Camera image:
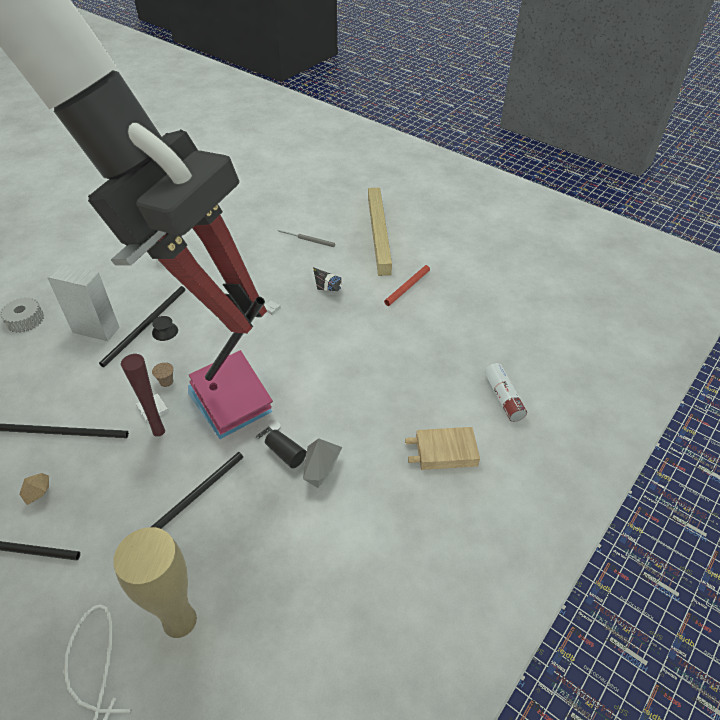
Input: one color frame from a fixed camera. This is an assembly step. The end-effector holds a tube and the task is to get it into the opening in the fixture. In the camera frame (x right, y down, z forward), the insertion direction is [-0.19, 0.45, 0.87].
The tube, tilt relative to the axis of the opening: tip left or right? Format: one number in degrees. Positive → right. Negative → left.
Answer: -17

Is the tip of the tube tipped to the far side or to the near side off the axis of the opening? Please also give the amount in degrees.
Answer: Near side, 1°

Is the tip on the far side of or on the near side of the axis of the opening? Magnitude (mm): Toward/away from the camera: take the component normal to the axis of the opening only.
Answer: Far side, 1 mm

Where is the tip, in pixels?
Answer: [208, 377]

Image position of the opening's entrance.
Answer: [213, 386]

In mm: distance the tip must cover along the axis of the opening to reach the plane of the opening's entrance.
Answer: Unclear at this size: probably 0 to 60 mm. A closer look would settle it.

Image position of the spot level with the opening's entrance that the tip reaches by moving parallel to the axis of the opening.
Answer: [209, 385]

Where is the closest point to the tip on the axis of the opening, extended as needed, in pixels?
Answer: [213, 378]
